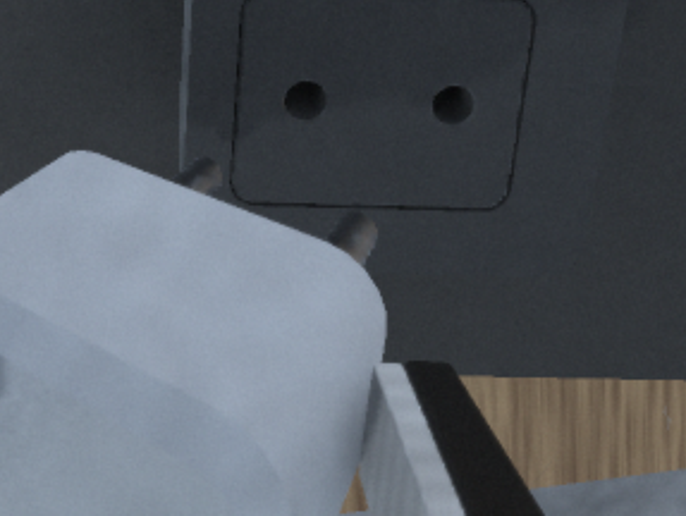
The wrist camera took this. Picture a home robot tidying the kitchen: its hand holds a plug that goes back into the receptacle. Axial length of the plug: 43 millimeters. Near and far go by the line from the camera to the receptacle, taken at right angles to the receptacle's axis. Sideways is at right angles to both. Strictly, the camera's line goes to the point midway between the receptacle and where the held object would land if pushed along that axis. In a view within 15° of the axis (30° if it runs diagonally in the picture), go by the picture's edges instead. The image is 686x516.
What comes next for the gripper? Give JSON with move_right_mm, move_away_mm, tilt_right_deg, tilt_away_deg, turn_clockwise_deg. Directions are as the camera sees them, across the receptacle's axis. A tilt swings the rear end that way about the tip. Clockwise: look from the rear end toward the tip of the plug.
{"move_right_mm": 15.4, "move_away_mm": -1.1, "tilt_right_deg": 27, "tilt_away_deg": 15, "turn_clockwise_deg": -2}
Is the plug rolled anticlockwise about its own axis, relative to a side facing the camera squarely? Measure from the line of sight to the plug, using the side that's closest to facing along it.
Yes
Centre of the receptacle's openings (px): (380, 104)
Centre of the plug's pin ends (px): (280, 198)
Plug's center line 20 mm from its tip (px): (195, 295)
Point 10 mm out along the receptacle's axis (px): (402, 143)
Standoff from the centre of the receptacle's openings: 10.1 mm
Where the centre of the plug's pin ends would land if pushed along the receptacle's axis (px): (269, 154)
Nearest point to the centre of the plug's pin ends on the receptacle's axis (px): (403, 143)
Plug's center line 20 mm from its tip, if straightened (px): (309, 323)
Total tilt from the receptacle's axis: 30.9°
